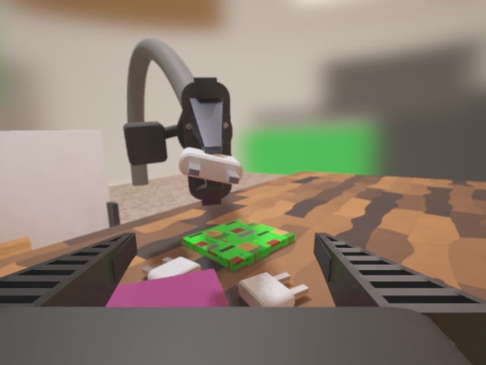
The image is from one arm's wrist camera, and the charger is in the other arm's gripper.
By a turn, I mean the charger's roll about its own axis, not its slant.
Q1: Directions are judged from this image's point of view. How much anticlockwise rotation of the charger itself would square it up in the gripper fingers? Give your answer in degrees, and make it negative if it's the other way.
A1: 15
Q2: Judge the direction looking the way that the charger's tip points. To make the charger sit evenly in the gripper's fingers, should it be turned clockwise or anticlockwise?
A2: clockwise
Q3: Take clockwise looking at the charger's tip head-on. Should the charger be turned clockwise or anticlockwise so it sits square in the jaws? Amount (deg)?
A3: anticlockwise, 15 deg
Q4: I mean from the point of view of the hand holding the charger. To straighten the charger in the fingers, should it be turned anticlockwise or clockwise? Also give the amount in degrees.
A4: clockwise, 15 deg
